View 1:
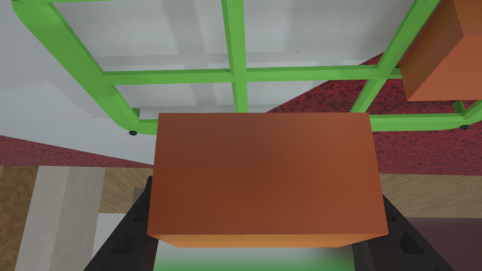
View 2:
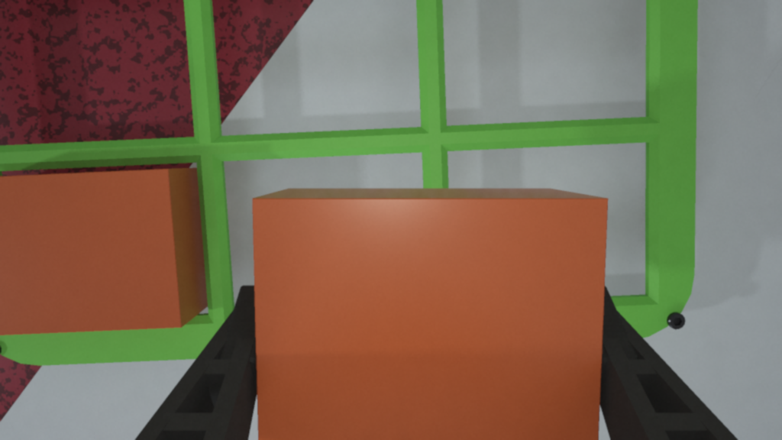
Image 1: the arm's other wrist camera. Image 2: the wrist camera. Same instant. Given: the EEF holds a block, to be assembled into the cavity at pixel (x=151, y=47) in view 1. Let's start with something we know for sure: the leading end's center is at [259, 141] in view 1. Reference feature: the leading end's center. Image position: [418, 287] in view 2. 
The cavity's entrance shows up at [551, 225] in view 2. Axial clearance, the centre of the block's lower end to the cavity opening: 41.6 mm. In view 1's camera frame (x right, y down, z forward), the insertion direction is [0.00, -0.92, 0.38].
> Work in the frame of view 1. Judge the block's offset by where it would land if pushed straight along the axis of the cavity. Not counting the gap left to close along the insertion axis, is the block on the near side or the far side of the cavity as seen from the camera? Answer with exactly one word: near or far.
near
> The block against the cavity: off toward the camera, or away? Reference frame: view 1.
toward the camera
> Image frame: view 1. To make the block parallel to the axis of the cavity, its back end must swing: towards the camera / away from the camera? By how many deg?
0°
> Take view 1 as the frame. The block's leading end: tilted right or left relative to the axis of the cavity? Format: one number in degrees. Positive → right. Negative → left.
0
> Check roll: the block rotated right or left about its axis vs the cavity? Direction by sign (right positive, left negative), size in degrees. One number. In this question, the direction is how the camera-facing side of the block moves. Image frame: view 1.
+3
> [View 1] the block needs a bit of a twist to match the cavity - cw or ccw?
ccw
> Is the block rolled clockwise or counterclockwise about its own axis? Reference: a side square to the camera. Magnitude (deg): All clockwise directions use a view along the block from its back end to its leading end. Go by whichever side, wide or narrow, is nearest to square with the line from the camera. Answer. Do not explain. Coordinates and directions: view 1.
clockwise, 4°
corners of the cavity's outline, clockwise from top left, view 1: [45, 7], [220, 1], [230, 76], [102, 79]
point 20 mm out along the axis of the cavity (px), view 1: [146, 93]
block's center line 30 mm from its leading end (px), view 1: [262, 241]
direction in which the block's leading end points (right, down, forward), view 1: [0.00, -0.92, 0.38]
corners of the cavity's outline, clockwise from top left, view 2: [448, 151], [652, 142], [651, 297], [453, 306]
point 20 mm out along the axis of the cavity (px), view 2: [575, 234]
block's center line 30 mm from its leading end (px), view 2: [429, 331]
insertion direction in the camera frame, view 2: [0.00, -0.10, 0.99]
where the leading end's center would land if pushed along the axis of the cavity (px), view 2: [410, 253]
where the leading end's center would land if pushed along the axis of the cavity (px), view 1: [256, 33]
